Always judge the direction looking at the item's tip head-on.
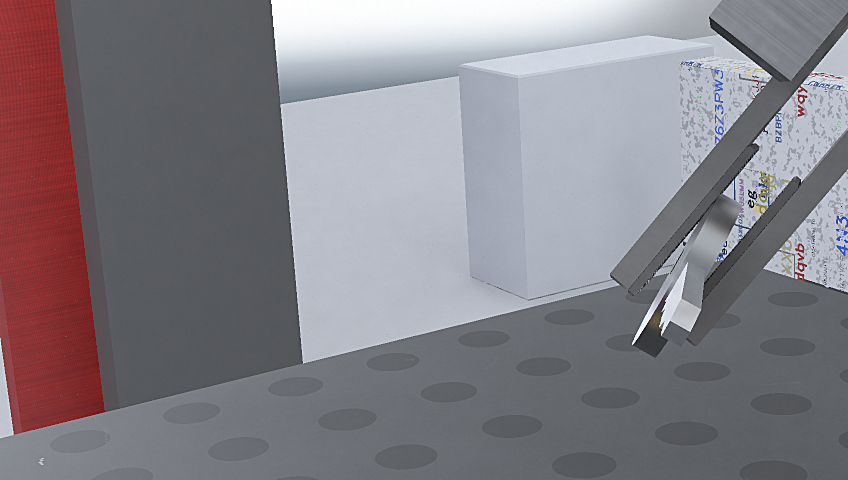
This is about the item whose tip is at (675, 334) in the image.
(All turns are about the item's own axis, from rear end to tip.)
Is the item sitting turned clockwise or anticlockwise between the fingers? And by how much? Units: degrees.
10° anticlockwise

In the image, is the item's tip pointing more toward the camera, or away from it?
Toward
